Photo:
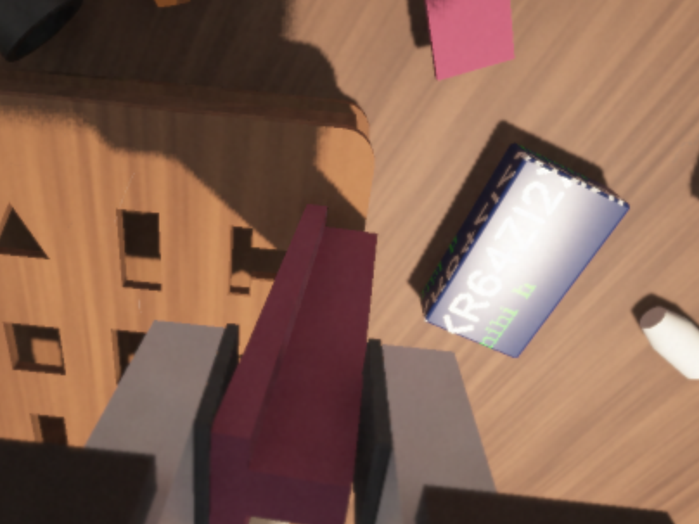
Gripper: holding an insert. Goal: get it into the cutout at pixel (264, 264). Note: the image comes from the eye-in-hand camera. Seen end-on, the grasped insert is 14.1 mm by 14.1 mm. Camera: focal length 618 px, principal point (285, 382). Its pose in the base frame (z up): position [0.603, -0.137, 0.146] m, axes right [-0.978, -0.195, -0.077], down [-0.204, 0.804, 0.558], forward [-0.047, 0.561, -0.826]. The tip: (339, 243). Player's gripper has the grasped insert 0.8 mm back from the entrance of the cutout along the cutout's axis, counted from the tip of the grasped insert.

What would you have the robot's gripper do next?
Swing the insert's tail end 5° right, pivoting on its tip. Shift the insert 14 mm left and 7 mm to the far side. Then guide it straight in.
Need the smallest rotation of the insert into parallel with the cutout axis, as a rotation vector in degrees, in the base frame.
[0, -5, 0]
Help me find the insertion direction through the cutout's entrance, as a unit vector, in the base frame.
[0.00, 0.00, -1.00]
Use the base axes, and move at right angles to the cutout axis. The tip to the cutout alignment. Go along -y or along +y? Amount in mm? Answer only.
8 mm +y
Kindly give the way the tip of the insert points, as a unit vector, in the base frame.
[-0.08, 0.00, -1.00]
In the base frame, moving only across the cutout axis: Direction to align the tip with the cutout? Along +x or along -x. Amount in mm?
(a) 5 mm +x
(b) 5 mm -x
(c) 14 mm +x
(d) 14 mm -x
c
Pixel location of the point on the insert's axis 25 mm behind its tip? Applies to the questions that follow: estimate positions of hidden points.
(326, 298)
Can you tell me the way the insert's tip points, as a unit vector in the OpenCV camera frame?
[0.16, -0.54, 0.83]
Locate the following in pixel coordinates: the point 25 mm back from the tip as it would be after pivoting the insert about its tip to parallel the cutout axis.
(338, 301)
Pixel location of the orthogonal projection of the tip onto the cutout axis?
(264, 266)
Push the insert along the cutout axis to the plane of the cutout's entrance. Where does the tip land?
(339, 242)
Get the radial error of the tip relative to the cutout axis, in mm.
16
